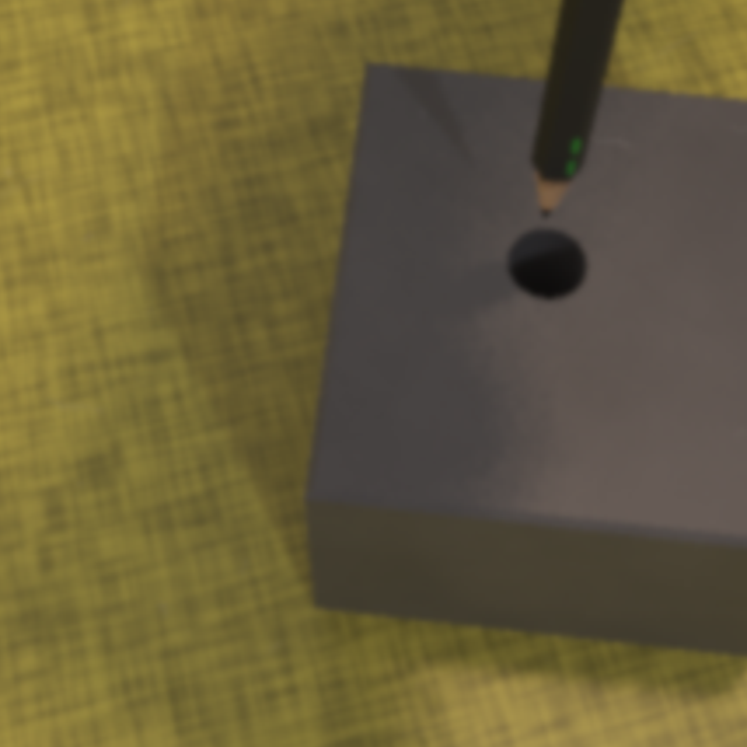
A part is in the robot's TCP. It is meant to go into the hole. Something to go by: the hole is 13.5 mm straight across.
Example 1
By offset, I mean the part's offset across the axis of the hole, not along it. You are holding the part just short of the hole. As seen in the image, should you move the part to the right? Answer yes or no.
Yes

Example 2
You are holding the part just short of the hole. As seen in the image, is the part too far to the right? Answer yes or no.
No
